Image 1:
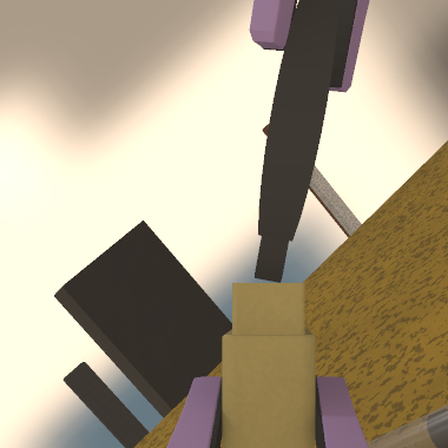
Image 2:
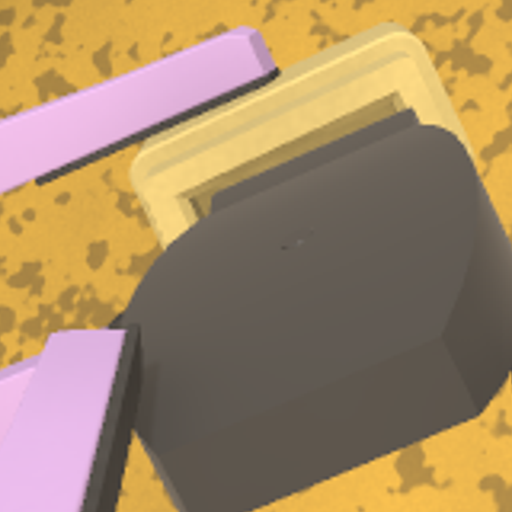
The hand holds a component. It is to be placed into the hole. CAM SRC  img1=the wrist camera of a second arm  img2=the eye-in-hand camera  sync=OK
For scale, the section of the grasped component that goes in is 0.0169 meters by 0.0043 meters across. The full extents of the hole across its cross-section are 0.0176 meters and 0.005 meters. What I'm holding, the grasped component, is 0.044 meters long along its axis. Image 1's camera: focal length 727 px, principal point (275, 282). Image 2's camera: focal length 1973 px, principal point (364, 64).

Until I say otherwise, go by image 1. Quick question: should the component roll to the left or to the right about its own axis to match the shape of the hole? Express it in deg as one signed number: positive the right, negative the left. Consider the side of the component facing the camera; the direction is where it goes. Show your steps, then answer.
Across its leading end, its midline runs from (256, 273) to (280, 278)
Matched to the hole, that would run from (256, 273) to (280, 278)
So it's rolled about 0°
=> 0
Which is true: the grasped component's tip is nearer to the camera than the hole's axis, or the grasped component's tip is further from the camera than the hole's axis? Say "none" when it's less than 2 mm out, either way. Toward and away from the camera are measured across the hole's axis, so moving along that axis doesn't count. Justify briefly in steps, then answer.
Leading end at (268, 276), hole at (269, 284)
Gap along the axis ≈ 1.4 mm
Pushed straight in, it lands at (268, 284)
Its miss has a component of 0.2 px further from the camera
Scale that way ≈ 0.13 px/mm
Offset = 0.2 / 0.13 = 1.5 mm
=> none
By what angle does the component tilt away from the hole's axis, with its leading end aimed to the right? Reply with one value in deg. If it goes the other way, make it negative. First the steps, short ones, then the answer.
Leading end at (268, 276)
30 mm back along its center line: (302, 94)
If it were straight, that would be at (268, 96)
The difference has a component of 33.0 px to the right
At about 6.09 px/mm, that's 33.0 / 6.09 = 5.4 mm
Its tail end leans asin(5.4 / 30) = 10° that way, so its leading end points to the left
=> -10
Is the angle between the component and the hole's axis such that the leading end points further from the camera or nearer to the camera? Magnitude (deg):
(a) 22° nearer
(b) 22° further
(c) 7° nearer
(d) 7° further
d
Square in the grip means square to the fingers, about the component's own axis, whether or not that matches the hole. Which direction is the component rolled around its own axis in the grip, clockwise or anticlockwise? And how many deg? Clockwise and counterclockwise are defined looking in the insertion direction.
24° anticlockwise
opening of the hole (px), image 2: (304, 180)
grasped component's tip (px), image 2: (324, 172)
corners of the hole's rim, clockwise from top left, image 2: (187, 200), (393, 102), (420, 160), (215, 257)
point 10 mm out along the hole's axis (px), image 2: (305, 198)
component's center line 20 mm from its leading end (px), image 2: (321, 272)
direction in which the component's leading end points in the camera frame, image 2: [-0.01, -0.28, 0.96]
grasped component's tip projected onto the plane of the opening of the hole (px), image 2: (323, 170)
